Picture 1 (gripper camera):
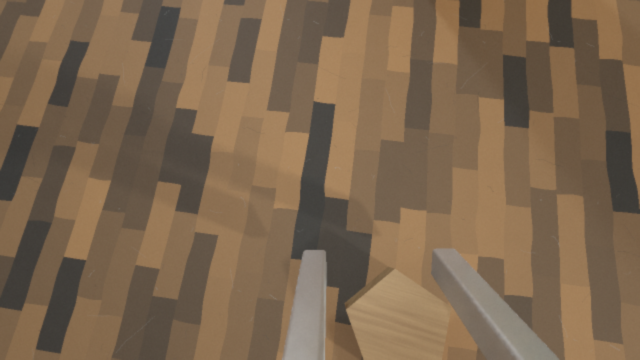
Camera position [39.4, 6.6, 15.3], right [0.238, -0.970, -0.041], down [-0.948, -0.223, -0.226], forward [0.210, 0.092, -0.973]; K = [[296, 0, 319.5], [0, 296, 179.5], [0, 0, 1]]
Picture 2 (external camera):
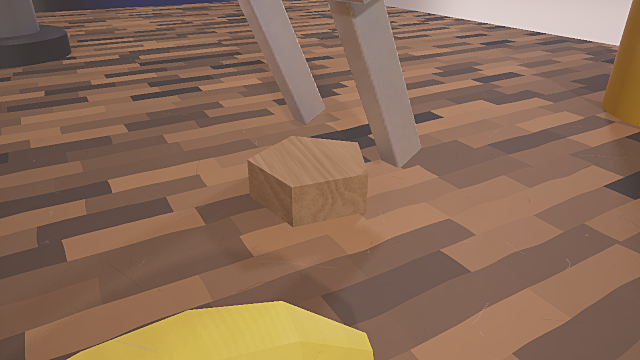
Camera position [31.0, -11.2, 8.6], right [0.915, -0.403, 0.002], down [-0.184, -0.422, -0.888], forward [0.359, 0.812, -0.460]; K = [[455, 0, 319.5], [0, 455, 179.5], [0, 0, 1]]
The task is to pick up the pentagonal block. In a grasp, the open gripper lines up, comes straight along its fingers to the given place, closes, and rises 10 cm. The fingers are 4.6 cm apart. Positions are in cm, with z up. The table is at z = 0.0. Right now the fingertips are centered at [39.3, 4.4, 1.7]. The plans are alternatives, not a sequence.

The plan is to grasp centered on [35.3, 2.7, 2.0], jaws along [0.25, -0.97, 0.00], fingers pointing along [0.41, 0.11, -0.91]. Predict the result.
The fingers miss it, and close on air.

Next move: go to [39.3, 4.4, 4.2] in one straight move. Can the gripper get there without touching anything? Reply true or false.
true

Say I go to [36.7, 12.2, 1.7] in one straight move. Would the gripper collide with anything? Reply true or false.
true

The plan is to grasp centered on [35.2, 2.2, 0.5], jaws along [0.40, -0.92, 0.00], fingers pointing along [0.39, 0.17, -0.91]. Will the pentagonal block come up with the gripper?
Yes.

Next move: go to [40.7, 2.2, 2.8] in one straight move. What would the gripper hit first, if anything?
Nothing

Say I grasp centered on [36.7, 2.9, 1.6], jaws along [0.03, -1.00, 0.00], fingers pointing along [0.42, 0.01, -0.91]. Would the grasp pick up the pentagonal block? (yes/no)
no

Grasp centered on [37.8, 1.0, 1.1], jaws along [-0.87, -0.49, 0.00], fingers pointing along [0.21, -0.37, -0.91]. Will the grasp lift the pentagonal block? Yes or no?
No

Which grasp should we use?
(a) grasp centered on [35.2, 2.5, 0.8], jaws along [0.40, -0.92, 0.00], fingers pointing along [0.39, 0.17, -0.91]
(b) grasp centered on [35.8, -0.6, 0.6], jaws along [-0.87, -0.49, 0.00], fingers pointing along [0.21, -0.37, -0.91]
(a)

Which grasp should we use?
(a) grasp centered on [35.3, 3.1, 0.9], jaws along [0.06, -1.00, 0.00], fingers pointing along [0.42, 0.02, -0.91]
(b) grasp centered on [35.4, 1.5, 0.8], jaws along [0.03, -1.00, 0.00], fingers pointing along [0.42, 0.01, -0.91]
(a)

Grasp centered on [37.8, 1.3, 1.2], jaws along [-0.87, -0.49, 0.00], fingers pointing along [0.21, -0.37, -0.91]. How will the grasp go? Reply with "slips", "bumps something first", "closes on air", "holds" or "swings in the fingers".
slips

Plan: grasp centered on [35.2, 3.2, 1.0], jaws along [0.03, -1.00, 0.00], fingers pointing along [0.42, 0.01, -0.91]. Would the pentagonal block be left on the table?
No.

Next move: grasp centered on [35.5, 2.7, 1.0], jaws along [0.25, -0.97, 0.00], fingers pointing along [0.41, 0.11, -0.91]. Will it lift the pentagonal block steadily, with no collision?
Yes
